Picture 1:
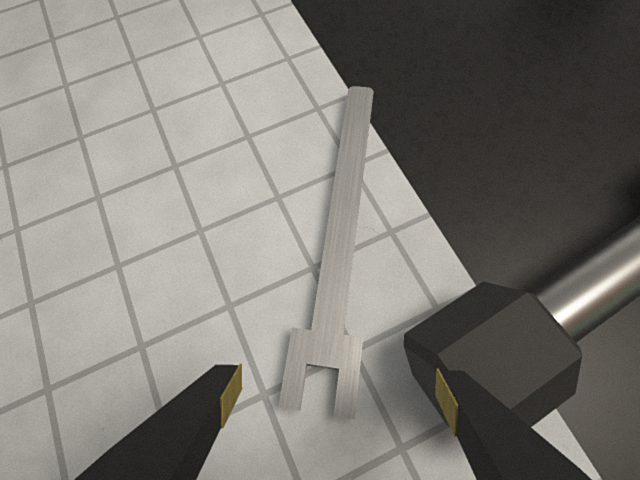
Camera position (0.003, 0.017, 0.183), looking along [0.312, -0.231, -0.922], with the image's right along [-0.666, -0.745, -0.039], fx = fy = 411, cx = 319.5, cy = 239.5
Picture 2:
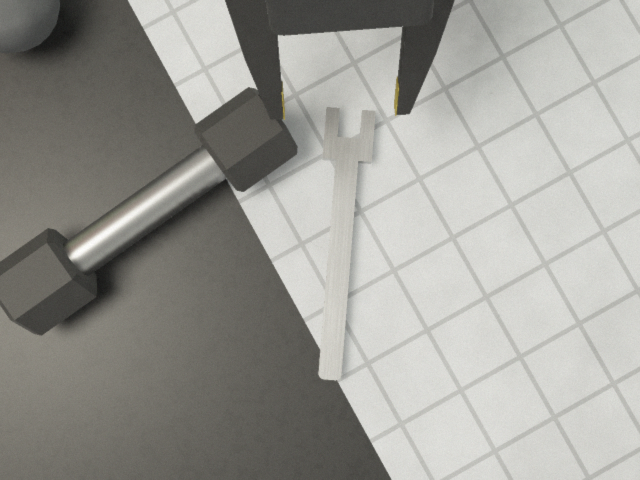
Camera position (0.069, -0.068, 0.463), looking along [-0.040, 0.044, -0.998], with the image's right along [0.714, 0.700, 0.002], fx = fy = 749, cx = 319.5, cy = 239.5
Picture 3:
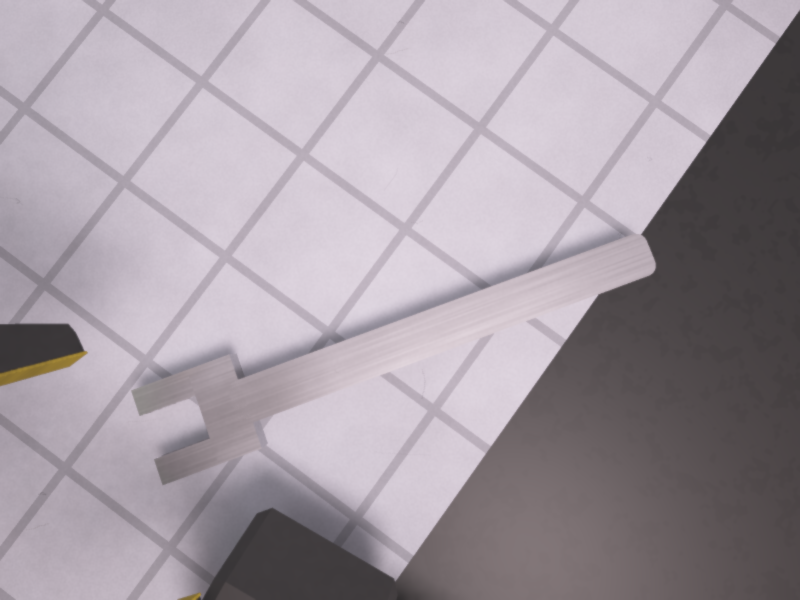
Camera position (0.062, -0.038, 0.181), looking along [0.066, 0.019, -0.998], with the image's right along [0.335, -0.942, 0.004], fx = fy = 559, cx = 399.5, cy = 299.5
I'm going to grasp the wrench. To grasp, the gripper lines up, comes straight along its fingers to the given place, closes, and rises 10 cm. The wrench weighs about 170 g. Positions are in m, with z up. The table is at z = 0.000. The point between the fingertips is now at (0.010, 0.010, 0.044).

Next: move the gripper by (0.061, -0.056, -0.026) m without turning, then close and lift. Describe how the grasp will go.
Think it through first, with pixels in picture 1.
Open fingertips: (270, 191) and (406, 192)
Their height above the table: 0.018 m
Way in: clear.
Between the pads: nothing. They close 0.009 m short of it.
Answer: The fingers miss it, and close on air.
